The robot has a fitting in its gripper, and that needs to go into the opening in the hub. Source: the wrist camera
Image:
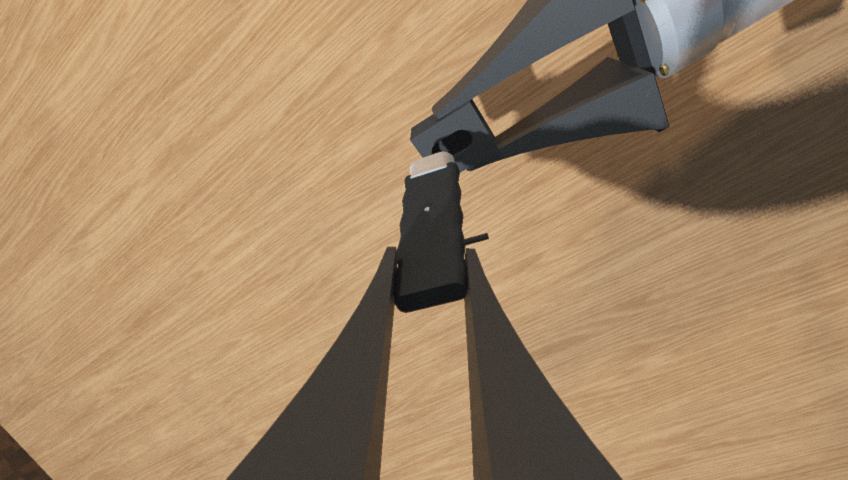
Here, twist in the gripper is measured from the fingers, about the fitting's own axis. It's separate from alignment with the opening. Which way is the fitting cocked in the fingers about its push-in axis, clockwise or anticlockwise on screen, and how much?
anticlockwise, 21°
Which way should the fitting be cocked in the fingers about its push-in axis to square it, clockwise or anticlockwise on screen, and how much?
clockwise, 21°
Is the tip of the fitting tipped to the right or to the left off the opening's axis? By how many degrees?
0 degrees
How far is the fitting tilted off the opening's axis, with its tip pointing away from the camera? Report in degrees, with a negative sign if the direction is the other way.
-3
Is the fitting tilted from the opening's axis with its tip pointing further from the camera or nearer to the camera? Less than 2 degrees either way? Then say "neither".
nearer
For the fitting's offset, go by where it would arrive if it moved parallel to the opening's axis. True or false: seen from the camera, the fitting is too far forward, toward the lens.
True
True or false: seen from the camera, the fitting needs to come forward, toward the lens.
False
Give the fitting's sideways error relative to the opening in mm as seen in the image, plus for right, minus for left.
-9.4 mm
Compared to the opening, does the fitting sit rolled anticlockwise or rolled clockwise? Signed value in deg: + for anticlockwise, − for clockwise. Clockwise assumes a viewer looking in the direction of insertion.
-13
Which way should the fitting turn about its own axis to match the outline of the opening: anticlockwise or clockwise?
anticlockwise
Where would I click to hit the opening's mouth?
[451, 146]
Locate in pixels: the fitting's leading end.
[432, 164]
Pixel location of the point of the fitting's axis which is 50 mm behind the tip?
[431, 234]
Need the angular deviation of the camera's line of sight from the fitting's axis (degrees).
29 degrees
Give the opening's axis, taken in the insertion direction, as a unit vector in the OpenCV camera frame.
[0.02, -0.59, 0.81]
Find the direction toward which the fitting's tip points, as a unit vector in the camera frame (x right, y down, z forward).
[0.02, -0.62, 0.78]
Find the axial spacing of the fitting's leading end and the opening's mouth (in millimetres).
26.9 mm
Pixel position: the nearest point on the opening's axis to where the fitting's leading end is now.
[453, 171]
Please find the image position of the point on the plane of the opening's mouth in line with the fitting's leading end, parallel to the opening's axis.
[432, 139]
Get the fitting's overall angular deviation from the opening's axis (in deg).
3 degrees
